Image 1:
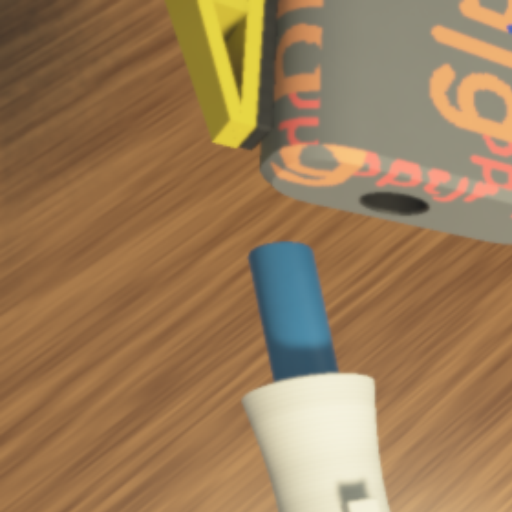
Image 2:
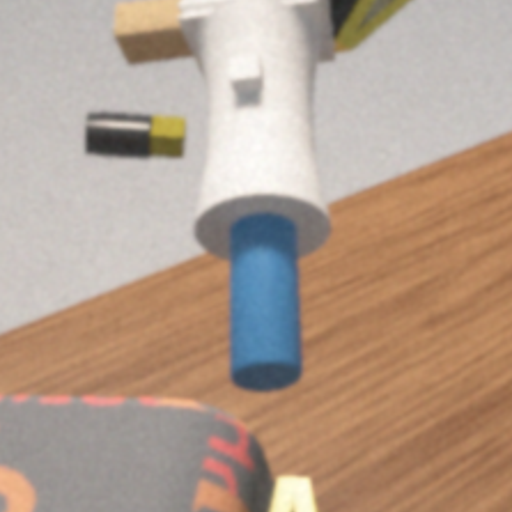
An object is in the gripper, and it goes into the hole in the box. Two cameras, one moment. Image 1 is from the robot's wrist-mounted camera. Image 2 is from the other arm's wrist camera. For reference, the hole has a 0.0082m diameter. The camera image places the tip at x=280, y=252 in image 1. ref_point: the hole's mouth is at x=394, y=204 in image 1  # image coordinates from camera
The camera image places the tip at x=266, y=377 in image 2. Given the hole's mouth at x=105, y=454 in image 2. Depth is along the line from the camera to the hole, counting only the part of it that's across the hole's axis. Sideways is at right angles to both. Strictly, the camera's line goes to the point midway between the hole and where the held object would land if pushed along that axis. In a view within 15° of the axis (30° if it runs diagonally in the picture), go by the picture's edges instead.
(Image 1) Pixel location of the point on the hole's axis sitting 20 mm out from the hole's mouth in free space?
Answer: x=391, y=349
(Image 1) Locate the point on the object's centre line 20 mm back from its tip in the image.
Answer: x=313, y=406
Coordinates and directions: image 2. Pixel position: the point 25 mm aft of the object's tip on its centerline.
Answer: x=262, y=180
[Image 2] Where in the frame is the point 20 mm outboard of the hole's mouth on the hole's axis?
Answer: x=156, y=292
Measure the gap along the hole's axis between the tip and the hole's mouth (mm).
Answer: 9
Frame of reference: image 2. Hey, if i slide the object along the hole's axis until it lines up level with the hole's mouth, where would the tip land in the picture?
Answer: x=248, y=458
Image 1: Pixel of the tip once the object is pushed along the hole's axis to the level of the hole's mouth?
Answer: x=283, y=179
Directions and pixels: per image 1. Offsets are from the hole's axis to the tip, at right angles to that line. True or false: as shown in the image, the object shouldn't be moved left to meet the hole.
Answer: True
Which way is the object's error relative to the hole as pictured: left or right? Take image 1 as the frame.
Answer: Left
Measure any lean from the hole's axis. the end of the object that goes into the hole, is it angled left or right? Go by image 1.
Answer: left
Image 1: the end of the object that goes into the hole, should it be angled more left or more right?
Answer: right
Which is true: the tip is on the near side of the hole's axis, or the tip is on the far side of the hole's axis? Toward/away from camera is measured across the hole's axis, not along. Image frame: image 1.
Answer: Near side
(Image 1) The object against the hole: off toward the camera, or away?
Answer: toward the camera
